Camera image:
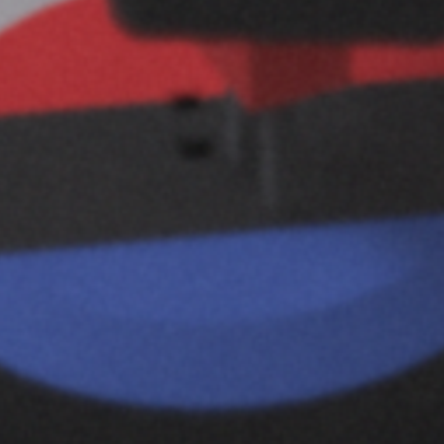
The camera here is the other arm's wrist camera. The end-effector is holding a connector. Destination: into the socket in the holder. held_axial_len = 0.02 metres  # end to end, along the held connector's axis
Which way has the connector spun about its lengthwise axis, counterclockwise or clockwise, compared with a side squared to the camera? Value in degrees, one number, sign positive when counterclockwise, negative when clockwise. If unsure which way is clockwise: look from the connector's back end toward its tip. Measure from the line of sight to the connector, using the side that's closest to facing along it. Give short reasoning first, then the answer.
Across its tip, its midline runs from (250, 183) to (273, 176)
Square to the camera, that would run from (249, 180) to (274, 179)
So it's rolled about 24° counterclockwise
Answer: 24

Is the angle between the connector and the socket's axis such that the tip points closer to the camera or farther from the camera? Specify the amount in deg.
closer, 2°

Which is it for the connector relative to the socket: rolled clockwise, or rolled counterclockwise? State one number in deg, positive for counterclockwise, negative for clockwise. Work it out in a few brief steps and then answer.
Across its tip, its midline runs from (250, 183) to (273, 176)
Matched to the socket, that would run from (249, 181) to (274, 179)
So it's rolled about 18° counterclockwise
Answer: 18

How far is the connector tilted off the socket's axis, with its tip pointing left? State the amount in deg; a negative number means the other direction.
0

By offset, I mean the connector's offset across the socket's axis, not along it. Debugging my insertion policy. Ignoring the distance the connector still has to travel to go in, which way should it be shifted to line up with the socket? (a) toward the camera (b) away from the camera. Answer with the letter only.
b

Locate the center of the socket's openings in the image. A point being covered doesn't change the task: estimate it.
(191, 122)

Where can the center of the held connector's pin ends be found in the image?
(262, 180)

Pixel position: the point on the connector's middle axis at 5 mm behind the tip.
(259, 79)

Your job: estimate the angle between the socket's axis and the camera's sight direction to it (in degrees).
54°

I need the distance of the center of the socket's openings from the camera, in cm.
10.8 cm

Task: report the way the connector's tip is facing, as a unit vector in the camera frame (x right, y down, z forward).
[0.05, 0.92, 0.38]

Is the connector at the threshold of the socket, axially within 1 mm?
yes

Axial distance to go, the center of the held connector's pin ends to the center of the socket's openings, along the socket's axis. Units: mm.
0.6 mm

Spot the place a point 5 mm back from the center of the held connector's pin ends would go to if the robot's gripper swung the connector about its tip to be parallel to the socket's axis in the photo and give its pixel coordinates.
(259, 81)

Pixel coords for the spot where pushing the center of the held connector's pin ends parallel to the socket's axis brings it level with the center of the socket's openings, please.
(262, 191)

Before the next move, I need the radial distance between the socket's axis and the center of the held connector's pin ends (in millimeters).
5.8 mm
